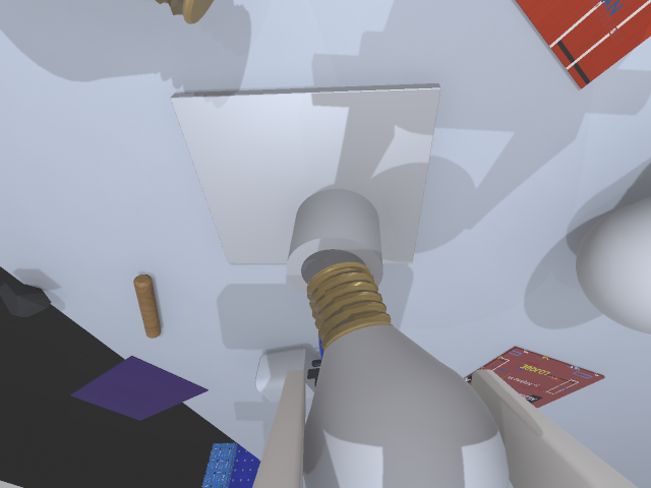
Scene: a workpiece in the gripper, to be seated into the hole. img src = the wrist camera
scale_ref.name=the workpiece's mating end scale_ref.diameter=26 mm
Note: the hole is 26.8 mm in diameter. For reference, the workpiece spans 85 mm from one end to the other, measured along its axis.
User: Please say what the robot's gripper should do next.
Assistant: Tilt the workpiece's tail end 19 deg left and 8 deg towards the camera, pivoting on its leading end. Move the workpiece 1.7 mm left and 3.8 mm away from the camera. Then slide it straight in.
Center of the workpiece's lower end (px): (338, 281)
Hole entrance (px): (334, 273)
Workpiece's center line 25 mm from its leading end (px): (360, 342)
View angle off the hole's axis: 48 deg
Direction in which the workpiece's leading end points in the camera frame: [-0.27, -0.75, 0.61]
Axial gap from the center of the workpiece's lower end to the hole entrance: 7.5 mm
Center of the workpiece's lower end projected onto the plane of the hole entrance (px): (338, 267)
